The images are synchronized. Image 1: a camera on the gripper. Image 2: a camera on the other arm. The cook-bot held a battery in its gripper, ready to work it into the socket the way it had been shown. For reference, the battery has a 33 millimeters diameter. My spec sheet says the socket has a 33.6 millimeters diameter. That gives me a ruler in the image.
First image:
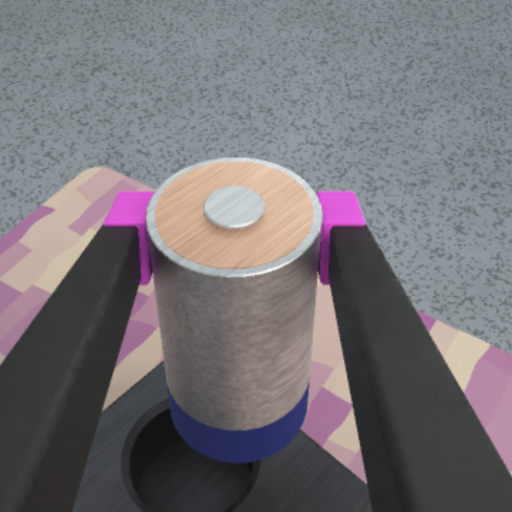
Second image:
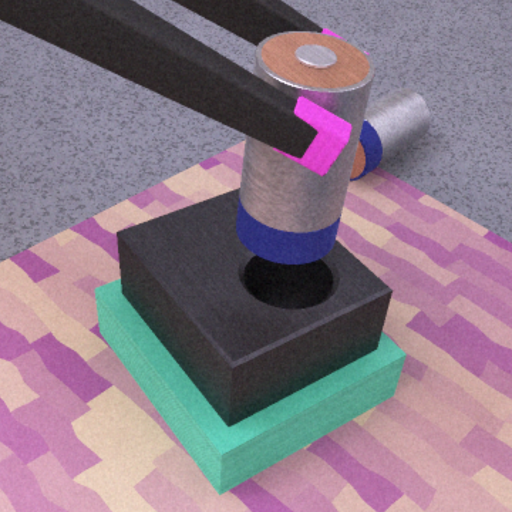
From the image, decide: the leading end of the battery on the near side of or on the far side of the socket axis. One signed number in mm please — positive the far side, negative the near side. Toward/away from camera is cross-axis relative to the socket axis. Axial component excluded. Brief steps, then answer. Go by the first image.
The first image: bottom at (239, 399), socket at (191, 454)
The second image: bottom at (285, 231), socket at (289, 273)
Let g be the gap along the axis, d the offset away from the first image's camera, and s the offset to the right in the first image
s ≈ 13.0 mm
In the first image it looks 10.6 mm out along the axis: 0.46 g + 0.88 d - 0.06 s = 10.6
In the second image it looks 13.5 mm out along the axis: 0.74 g + 0.01 d - 0.67 s = 13.5
Solving: g = 30.1 mm, d = -2.8 mm
=> -2.8

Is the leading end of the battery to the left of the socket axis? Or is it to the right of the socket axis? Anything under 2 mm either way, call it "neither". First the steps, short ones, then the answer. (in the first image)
Bottom at (239, 399), socket at (191, 454)
Gap along the axis ≈ 30.1 mm
Pushed straight in, it lands at (240, 460)
Its miss has a component of 48.7 px right
Scale that way ≈ 3.74 px/mm
Offset = 48.7 / 3.74 = 13.0 mm
=> right

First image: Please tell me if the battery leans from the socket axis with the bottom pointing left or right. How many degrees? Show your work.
Bottom at (239, 399)
50 mm back along its center line: (235, 251)
If it were straight, that would be at (235, 259)
The difference has a component of 0.6 px right
At about 5.12 px/mm, that's 0.6 / 5.12 = 0.1 mm
Its tail end leans asin(0.1 / 50) = 0° that way
=> 0°

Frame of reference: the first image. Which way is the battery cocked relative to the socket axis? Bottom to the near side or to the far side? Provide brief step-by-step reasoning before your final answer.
If it were straight, the battery would be seen about 31° from end-on
It's seen about 34° from end-on
Its tail end leans 34 - 31 = 3° to the far side, so its bottom points to the near side
=> near side

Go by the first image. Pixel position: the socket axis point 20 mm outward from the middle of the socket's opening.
(186, 415)

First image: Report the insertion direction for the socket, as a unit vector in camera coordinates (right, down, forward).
[0.00, 0.75, 0.66]

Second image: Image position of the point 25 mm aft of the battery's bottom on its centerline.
(296, 168)

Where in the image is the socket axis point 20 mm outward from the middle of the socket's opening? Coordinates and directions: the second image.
(294, 231)

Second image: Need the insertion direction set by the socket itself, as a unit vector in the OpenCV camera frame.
[-0.08, 0.70, 0.71]

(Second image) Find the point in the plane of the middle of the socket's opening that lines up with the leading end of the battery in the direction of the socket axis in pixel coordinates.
(278, 296)

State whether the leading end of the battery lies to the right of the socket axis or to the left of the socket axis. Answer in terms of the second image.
left

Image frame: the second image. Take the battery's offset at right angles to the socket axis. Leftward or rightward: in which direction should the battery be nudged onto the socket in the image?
Rightward
